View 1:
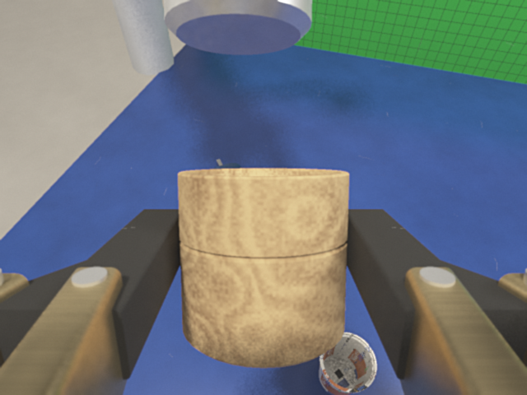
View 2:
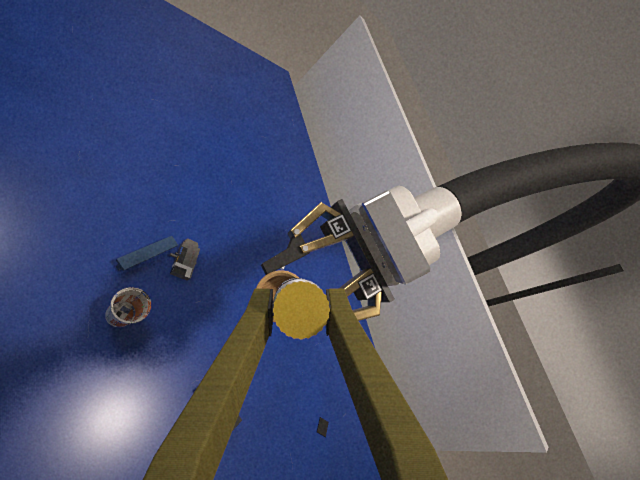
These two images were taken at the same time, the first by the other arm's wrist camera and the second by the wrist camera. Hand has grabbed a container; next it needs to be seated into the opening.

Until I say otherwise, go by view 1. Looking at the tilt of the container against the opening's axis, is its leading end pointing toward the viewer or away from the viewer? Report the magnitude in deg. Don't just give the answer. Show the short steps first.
If it were straight, the container would be seen about 107° from end-on
It's seen about 107° from end-on
Its rear end leans 107 - 107 = 0°
Answer: 0 degrees
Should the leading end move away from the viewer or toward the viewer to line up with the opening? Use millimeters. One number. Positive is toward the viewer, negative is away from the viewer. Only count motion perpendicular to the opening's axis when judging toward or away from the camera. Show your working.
Leading end at (239, 37), opening at (263, 171)
Gap along the axis ≈ 26.6 mm
Pushed straight in, it lands at (240, 173)
Its miss has a component of 2.1 px toward the viewer
Scale that way ≈ 0.24 px/mm
Offset = 2.1 / 0.24 = 8.8 mm
Answer: -8.8
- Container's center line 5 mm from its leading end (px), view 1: (238, 10)
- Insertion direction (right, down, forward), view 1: [0.00, 0.99, 0.12]
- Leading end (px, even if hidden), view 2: (295, 299)
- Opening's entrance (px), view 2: (280, 296)
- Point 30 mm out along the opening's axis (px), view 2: (280, 299)
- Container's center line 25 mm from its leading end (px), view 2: (297, 302)
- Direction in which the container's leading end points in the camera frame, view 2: [-0.12, 0.11, 0.99]
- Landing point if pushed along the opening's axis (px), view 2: (294, 296)
